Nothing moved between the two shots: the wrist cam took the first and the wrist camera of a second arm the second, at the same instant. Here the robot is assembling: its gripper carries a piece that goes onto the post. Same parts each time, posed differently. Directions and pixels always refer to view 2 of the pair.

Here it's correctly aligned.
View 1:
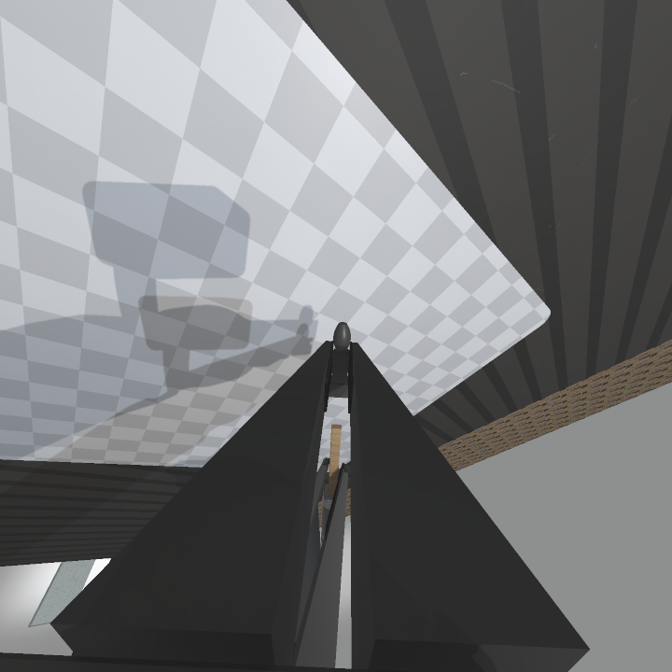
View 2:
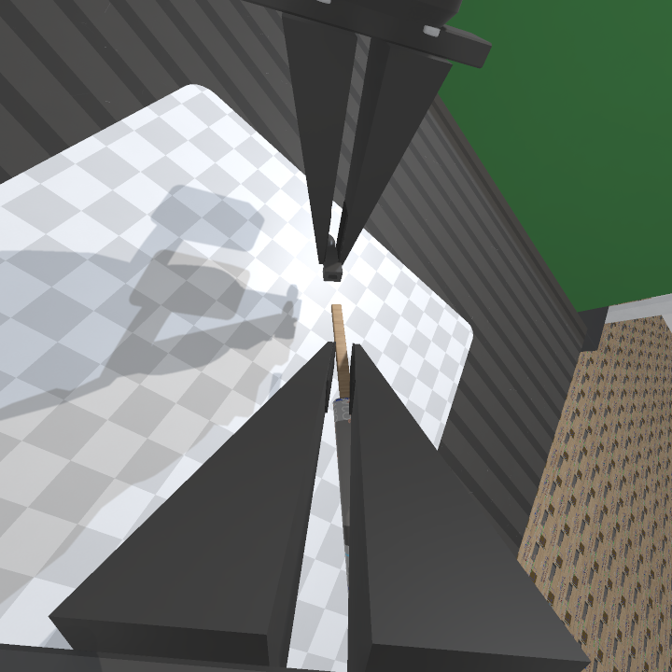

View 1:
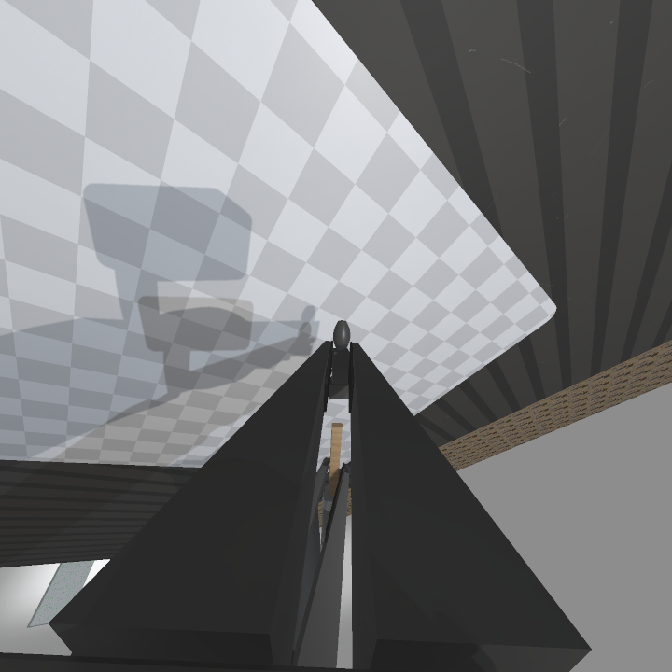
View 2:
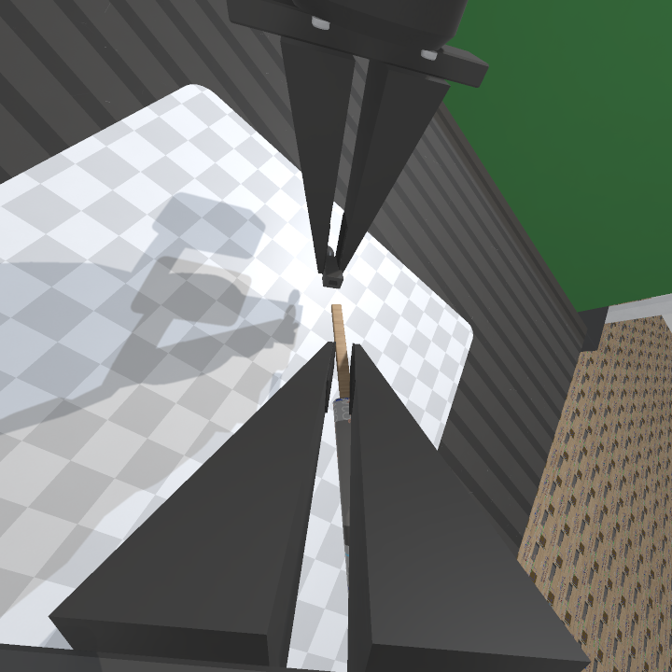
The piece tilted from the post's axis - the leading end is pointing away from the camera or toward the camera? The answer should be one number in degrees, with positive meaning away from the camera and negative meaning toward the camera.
-7.1
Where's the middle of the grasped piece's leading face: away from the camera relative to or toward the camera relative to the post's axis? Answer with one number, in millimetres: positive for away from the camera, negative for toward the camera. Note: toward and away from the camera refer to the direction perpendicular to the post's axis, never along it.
1.2
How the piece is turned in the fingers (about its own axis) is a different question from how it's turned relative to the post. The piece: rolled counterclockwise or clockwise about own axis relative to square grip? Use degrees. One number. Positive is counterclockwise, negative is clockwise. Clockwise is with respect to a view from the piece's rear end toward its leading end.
8.6
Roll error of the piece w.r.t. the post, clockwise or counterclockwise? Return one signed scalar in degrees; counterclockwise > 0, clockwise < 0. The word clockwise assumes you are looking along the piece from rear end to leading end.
8.7
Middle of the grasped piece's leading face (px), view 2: [333, 282]
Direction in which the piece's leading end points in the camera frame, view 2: [0.15, 0.78, -0.60]

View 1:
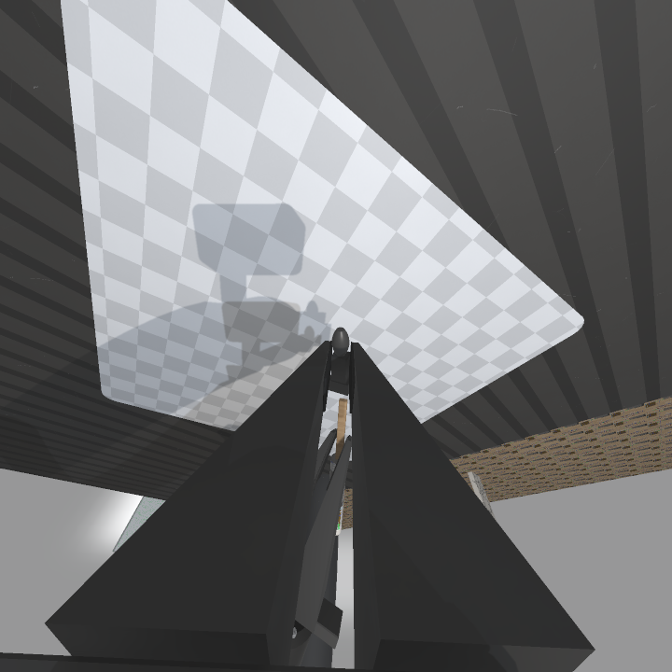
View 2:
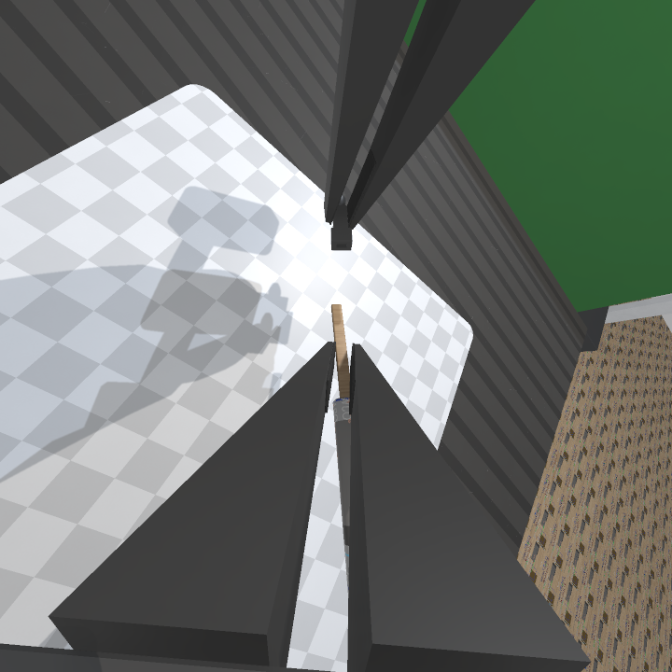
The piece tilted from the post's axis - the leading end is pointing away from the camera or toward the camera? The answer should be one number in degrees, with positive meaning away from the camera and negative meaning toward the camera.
14.3
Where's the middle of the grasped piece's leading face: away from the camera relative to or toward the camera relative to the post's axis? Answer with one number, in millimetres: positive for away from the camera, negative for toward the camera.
-21.8
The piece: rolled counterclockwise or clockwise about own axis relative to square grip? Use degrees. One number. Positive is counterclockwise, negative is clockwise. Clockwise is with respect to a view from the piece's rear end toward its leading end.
-19.0
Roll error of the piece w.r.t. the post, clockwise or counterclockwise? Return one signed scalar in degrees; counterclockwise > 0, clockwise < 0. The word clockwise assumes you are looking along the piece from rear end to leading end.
-7.7
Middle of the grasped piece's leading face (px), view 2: [341, 246]
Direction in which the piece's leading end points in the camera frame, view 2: [0.06, 0.96, -0.27]

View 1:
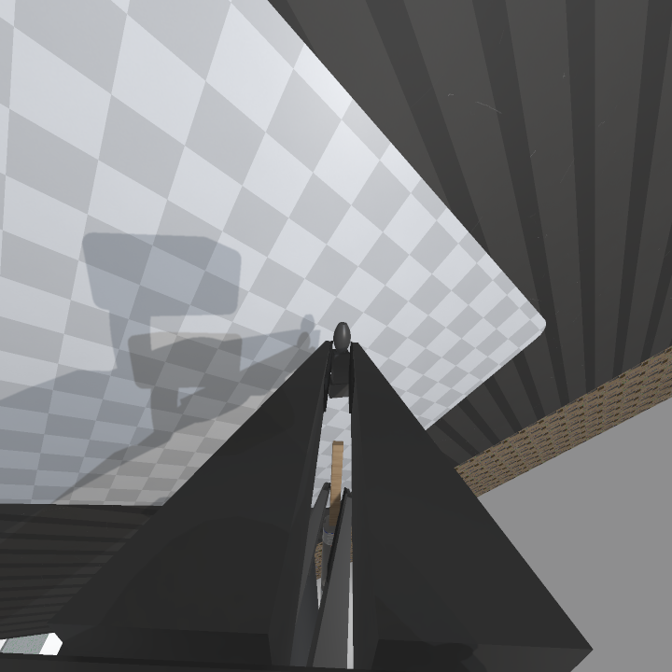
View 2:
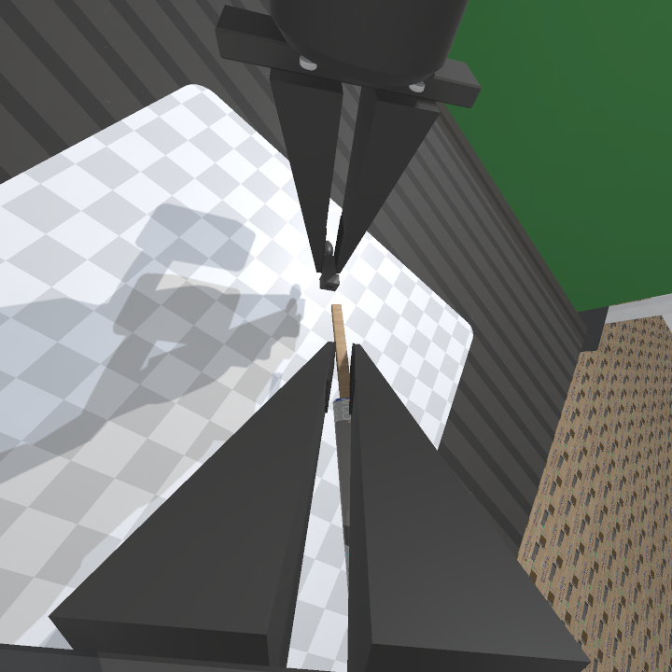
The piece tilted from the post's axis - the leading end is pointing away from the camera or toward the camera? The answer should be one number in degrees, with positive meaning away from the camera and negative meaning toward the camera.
6.6
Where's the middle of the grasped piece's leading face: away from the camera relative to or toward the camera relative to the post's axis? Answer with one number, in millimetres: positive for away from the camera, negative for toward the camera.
9.9
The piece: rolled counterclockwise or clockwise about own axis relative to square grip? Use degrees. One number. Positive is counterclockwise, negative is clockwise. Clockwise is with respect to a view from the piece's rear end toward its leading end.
13.6
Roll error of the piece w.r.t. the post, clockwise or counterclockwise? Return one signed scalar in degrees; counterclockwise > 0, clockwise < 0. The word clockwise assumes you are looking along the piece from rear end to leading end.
12.0
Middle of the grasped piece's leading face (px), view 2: [329, 286]
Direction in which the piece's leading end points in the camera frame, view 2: [0.08, 0.91, -0.40]

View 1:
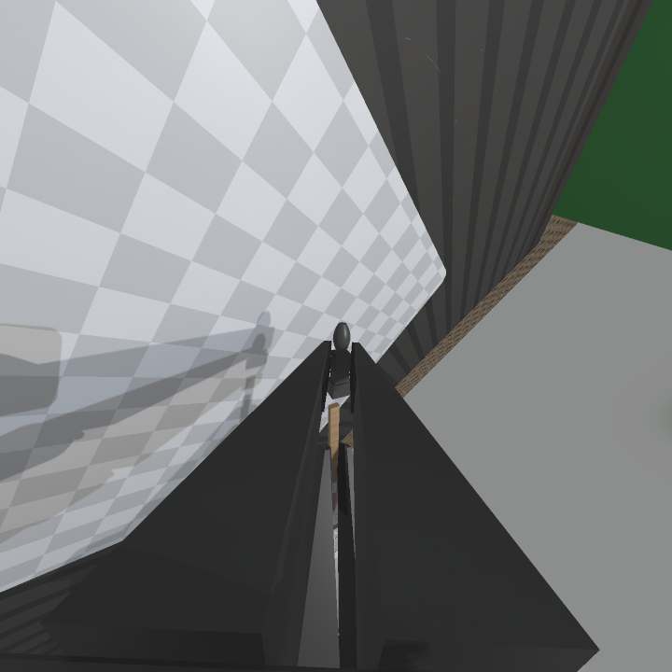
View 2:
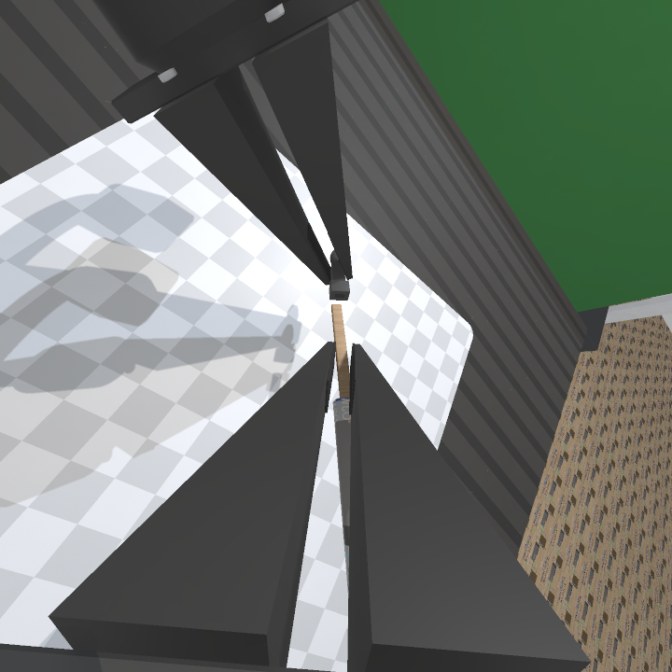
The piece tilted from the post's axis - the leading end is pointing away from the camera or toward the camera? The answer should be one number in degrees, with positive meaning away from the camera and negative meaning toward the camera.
-0.4
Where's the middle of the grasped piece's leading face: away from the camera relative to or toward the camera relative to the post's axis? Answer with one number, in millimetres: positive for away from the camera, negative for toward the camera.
0.6
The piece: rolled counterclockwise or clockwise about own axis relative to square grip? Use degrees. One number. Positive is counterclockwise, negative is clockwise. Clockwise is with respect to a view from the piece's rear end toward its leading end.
26.4
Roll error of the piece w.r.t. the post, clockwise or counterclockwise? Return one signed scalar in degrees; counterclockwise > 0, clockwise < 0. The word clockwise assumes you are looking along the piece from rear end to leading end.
-1.0
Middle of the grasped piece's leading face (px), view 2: [339, 296]
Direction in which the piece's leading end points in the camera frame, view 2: [0.08, 0.86, -0.51]
